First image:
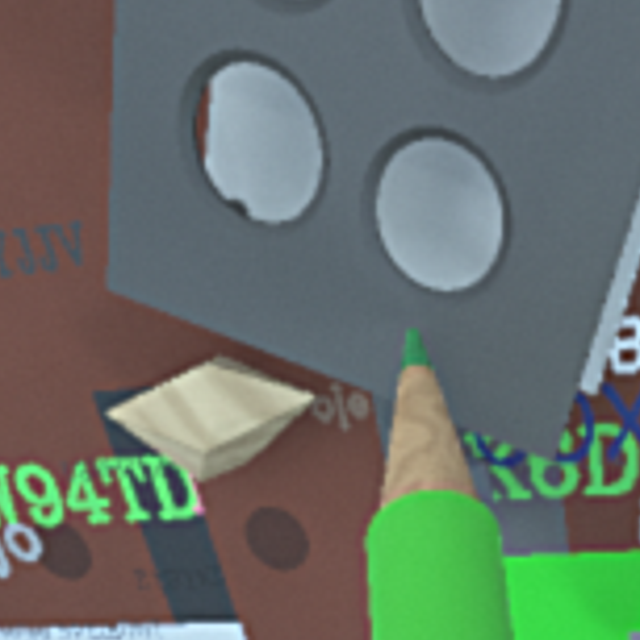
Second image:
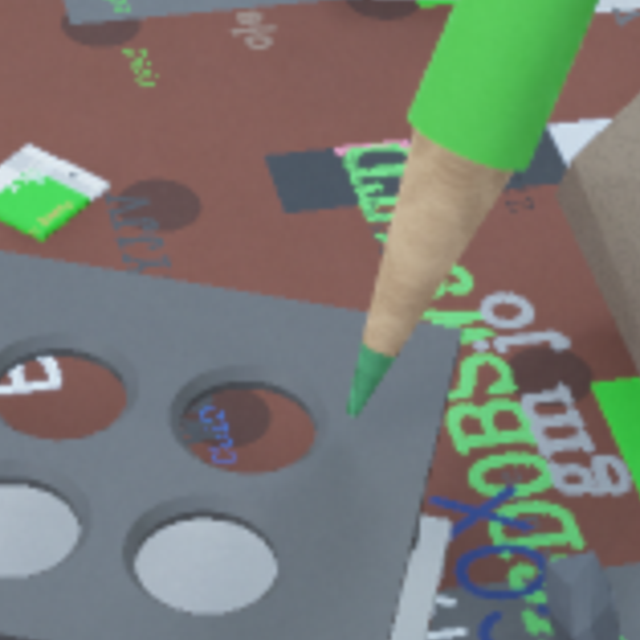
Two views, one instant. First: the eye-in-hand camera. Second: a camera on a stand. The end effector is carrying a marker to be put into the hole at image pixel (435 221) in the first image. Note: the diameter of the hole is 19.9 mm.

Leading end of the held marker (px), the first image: (413,333)
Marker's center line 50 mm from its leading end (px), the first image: (437,573)
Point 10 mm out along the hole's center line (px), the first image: (417,236)
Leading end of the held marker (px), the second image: (351,413)
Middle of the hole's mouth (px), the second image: (248,418)
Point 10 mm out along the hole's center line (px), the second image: (251,365)
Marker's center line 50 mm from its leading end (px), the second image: (483,105)
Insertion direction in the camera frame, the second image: [-0.06, 0.84, 0.54]
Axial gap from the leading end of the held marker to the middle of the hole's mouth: 3.3 mm
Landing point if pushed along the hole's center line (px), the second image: (350,431)
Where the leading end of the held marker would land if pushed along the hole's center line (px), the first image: (418,327)

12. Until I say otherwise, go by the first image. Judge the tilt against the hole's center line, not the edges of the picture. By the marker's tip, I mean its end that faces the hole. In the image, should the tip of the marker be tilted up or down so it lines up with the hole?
down

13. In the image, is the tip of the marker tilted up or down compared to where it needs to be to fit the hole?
up

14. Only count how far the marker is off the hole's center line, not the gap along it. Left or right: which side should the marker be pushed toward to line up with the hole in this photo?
right

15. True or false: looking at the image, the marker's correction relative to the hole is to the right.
True

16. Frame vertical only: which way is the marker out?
Toward the bottom

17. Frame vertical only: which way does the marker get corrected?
Toward the top

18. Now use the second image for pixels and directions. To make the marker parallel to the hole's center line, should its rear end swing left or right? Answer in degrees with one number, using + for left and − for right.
18
